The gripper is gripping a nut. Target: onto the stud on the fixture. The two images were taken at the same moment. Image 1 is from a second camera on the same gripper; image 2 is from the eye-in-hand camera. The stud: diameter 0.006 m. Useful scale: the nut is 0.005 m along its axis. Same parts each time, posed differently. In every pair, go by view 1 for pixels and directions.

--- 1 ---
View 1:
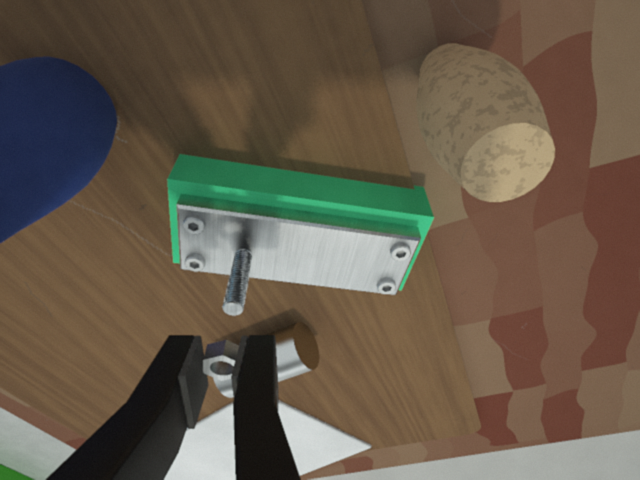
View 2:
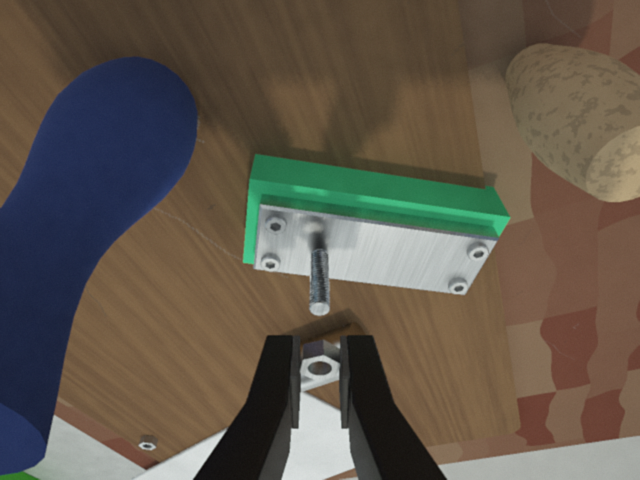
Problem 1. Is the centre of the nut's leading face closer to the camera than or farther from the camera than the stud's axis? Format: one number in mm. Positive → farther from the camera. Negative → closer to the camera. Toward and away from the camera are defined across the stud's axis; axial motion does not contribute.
1

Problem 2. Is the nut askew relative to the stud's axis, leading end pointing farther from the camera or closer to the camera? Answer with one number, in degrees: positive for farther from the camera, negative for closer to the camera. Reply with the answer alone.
2
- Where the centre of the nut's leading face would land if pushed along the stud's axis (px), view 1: (233, 311)

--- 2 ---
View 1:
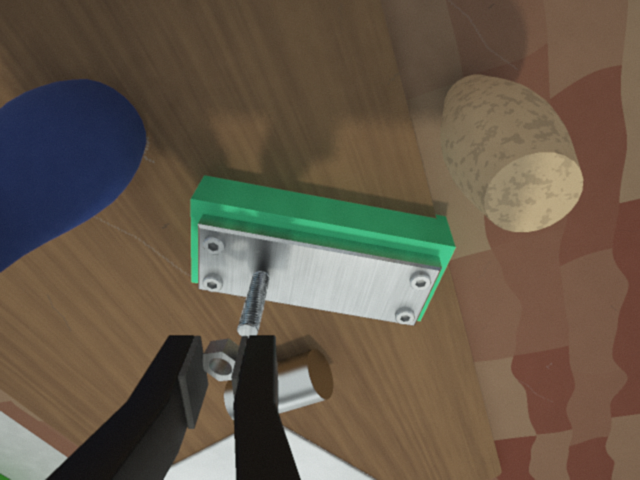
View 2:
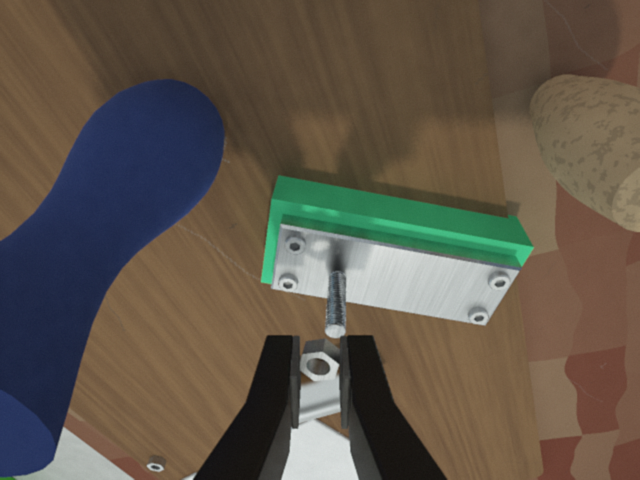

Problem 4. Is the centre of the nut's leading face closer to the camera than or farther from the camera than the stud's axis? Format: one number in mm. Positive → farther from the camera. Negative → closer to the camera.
-1

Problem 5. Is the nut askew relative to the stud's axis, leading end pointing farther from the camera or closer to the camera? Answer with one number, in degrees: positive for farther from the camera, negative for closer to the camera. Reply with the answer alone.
5
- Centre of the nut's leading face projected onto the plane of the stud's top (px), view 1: (235, 327)
